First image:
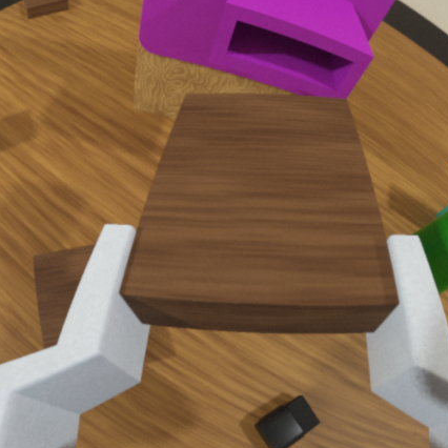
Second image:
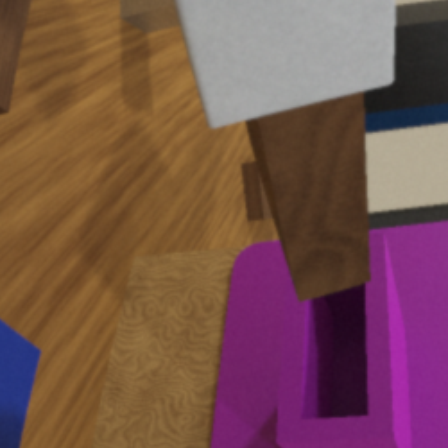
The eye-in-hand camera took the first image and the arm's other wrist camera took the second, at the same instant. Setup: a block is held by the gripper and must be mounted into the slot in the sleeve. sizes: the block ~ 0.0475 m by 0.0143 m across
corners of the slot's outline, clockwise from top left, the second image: [307, 256], [364, 250], [368, 415], [300, 419]
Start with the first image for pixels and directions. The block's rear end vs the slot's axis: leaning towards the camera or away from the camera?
towards
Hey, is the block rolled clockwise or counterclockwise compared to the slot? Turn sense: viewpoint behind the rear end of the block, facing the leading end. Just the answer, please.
counterclockwise
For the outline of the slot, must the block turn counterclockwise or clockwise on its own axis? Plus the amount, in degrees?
clockwise, 18 deg
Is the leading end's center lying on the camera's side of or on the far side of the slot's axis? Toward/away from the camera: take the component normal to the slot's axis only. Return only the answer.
camera's side
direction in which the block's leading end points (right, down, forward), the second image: [0.05, 0.68, 0.73]
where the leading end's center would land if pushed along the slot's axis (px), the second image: [339, 302]
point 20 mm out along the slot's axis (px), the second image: [318, 290]
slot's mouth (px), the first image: [290, 56]
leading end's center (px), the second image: [302, 203]
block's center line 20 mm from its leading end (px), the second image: [291, 134]
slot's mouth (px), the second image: [335, 329]
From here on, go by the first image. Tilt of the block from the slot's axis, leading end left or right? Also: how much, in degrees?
left, 2 deg
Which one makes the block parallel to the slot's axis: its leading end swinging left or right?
right
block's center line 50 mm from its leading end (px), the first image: [260, 254]
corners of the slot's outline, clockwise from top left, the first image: [236, 20], [354, 62], [336, 91], [225, 54]
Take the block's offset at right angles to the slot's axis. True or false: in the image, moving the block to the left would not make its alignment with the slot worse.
False
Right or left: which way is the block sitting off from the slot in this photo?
left
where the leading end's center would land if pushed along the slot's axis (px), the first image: [272, 47]
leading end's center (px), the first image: [265, 113]
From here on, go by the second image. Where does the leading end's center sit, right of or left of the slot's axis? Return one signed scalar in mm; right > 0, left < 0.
3.9
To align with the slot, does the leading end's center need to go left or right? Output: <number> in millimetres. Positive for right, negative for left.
-3.9
